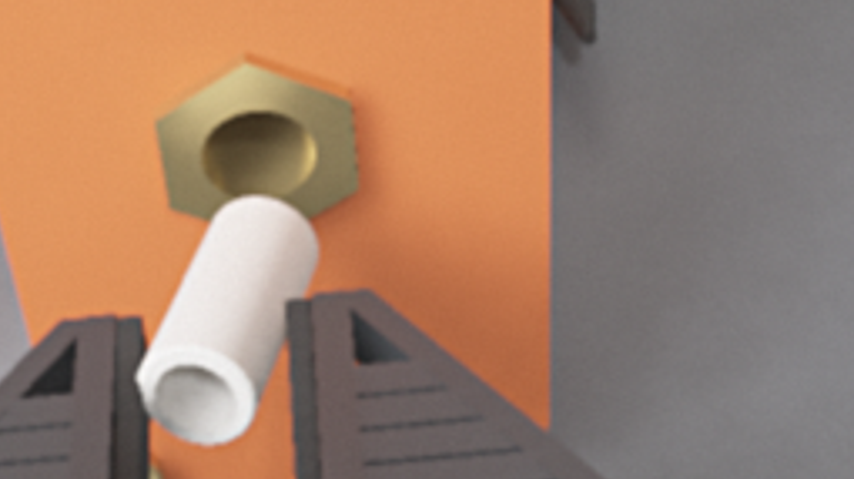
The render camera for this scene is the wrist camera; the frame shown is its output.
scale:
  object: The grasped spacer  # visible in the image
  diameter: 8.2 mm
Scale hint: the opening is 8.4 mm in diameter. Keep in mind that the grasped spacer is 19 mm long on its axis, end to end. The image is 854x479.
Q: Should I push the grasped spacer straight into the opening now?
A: Not yet. Swing the grasped spacer's back end 15.7° right and 7.7° away from the camera, pivoting on its tip. Move the grasped spacer 3.2 mm towards the camera. Then slide it straight in.
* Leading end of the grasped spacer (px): (264, 246)
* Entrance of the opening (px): (257, 156)
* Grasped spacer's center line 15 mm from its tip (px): (209, 366)
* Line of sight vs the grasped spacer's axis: 36.4°
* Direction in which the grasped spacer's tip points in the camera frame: [0.28, -0.64, 0.71]
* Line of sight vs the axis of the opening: 38.5°
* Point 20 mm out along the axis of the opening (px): (266, 343)
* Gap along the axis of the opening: 6.3 mm
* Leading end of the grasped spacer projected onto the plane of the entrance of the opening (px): (261, 190)
